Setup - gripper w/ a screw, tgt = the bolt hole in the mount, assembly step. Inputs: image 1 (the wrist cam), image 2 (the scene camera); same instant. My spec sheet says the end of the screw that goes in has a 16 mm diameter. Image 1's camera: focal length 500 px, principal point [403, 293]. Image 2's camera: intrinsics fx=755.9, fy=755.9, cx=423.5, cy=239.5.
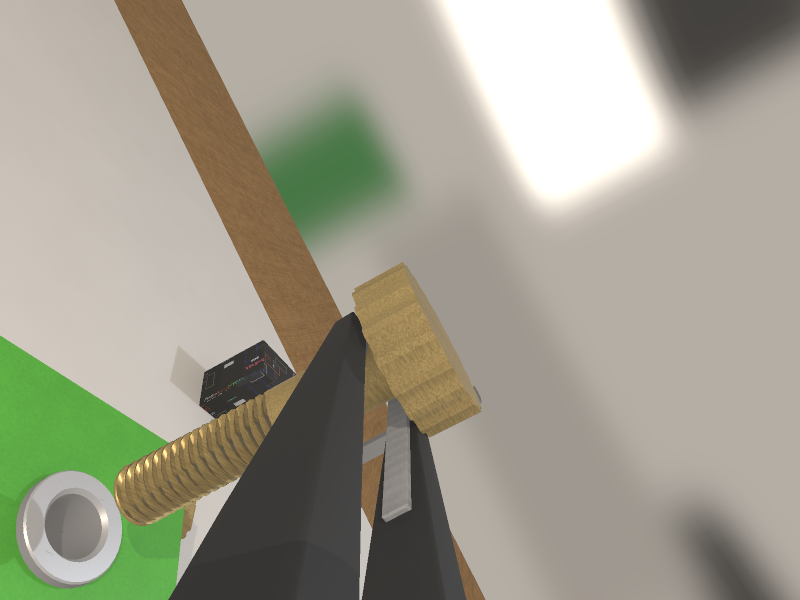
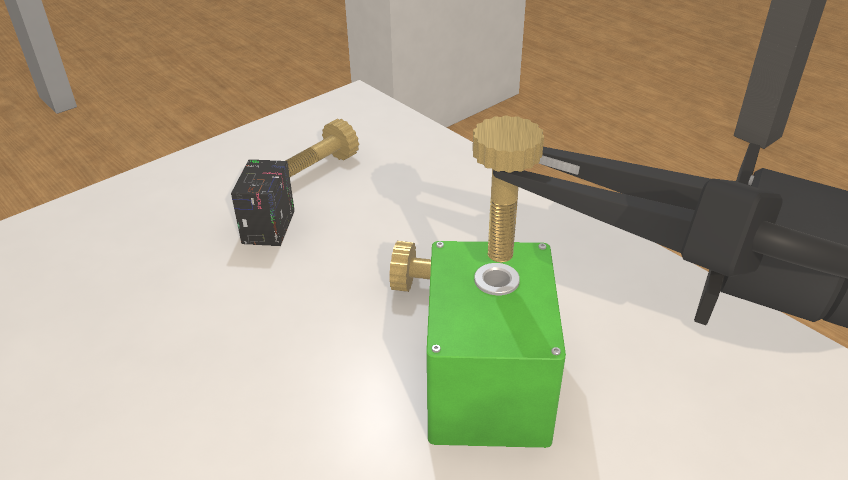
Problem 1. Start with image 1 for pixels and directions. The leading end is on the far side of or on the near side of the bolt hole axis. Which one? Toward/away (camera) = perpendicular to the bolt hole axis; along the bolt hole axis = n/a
Near side
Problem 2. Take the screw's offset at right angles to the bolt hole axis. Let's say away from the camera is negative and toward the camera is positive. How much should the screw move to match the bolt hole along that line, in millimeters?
-1 mm
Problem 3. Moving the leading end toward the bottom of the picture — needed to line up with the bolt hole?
No
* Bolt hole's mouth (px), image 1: [78, 523]
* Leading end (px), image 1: [137, 495]
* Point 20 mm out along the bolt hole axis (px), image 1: [143, 489]
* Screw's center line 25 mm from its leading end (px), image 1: [222, 450]
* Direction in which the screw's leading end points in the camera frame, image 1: [-0.88, 0.47, 0.10]
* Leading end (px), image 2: [500, 254]
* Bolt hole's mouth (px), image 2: [497, 277]
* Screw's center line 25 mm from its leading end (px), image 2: [502, 222]
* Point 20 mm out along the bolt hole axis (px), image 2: [498, 252]
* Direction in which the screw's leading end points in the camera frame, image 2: [0.01, 0.78, 0.62]
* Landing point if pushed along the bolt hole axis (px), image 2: [498, 277]
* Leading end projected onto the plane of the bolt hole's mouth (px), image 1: [76, 527]
